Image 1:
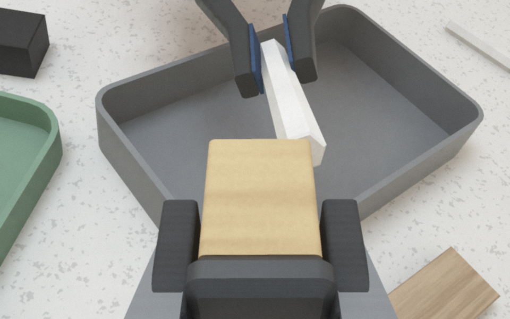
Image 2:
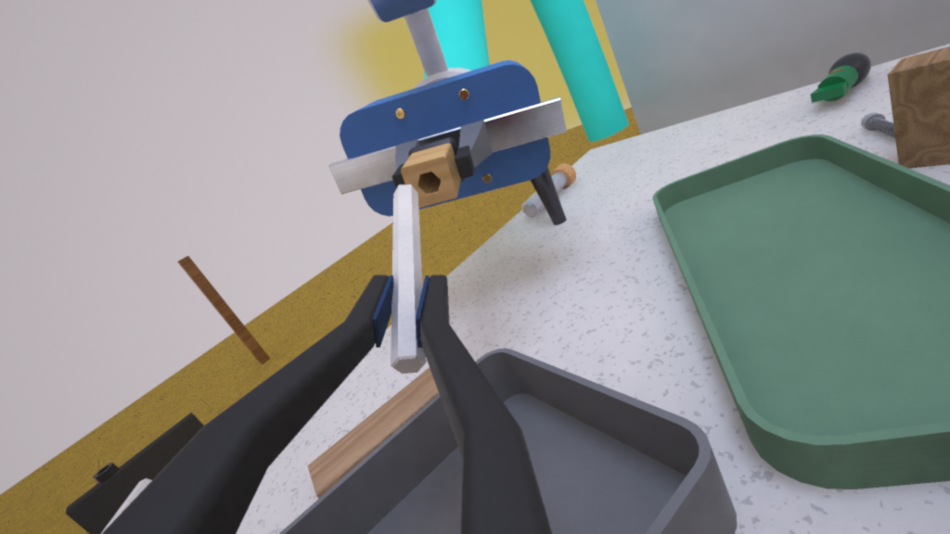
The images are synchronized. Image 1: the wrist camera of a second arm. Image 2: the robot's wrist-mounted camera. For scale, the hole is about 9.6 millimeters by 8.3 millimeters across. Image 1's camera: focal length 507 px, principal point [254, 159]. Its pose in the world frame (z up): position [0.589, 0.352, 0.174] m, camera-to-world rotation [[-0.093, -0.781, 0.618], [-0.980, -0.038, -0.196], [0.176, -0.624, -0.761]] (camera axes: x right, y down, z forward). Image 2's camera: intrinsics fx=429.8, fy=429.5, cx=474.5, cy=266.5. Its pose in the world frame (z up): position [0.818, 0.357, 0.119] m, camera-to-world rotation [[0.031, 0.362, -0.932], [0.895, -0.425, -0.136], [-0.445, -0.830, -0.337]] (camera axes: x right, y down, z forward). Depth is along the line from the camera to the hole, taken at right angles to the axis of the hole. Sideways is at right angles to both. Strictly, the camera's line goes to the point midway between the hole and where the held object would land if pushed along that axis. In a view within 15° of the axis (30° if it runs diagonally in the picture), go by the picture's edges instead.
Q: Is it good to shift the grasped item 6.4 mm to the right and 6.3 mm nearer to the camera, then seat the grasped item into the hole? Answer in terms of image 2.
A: No. Tilt the grasped item's tail end 16° to the left and 11° nearer to the camera, pivoting on its leading end. Turn it 17° anticlockwise, as seen from its tail end. Then make that move, and slide it straight in.
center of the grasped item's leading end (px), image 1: [304, 152]
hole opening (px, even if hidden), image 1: [259, 171]
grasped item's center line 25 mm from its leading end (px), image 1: [289, 107]
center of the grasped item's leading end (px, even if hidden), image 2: [405, 192]
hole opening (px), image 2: [429, 183]
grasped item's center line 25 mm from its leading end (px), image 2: [406, 235]
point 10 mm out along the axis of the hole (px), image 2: [425, 191]
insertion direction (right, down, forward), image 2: [0.04, -0.47, 0.88]
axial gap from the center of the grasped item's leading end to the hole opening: 4.9 mm
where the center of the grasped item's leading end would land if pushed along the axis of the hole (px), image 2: [408, 188]
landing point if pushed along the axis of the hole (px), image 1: [306, 170]

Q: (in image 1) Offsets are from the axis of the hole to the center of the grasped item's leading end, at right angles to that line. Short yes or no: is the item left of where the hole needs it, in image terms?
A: No

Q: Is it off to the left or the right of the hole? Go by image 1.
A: right
